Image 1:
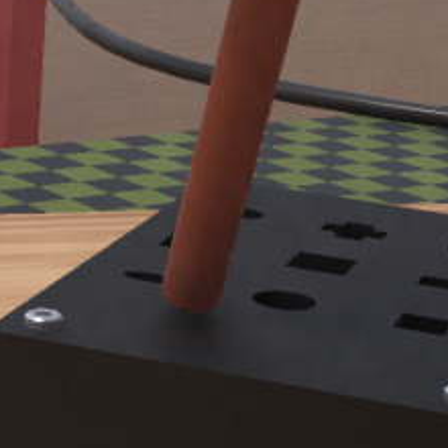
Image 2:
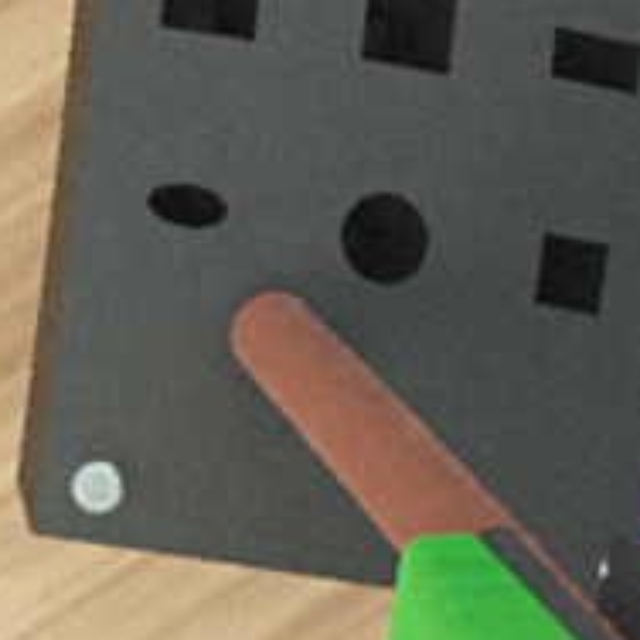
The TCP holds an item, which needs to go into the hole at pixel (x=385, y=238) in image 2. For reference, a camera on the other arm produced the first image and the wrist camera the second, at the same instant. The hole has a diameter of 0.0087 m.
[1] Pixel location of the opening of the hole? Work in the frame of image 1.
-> (284, 300)

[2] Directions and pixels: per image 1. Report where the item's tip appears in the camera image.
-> (189, 298)

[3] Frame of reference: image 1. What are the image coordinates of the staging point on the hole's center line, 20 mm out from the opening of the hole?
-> (298, 155)

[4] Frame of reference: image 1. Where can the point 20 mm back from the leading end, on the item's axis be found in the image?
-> (221, 173)

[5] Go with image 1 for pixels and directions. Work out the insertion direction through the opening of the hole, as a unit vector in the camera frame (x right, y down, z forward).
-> [-0.09, 0.95, 0.31]

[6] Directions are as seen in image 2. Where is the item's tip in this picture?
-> (267, 328)

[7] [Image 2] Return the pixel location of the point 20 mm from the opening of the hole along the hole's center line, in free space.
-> (442, 238)

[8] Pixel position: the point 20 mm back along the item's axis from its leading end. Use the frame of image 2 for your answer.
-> (347, 415)

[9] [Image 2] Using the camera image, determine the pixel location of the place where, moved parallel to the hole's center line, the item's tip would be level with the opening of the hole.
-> (265, 328)

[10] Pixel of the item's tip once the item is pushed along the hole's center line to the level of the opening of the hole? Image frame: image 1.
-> (188, 307)

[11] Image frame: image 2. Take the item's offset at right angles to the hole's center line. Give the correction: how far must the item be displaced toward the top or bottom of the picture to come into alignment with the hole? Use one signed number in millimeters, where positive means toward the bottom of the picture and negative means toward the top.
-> -8.9 mm

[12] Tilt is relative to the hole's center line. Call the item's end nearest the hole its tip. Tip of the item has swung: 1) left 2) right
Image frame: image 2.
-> 1

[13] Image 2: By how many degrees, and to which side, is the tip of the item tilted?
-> 11° to the left

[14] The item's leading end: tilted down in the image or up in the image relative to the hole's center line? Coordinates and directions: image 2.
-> up

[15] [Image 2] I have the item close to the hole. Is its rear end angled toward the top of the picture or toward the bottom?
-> Bottom

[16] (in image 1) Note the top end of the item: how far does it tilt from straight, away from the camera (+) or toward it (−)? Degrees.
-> -19°

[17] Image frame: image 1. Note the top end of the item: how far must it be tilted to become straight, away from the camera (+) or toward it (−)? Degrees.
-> 19°
